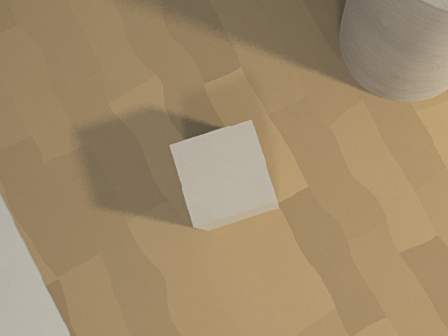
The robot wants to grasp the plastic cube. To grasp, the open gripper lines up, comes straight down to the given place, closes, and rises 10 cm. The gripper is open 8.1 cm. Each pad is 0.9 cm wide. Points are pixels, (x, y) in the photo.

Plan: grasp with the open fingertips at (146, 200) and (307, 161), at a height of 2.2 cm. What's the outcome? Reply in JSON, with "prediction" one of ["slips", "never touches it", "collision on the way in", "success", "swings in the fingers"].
{"prediction": "success"}
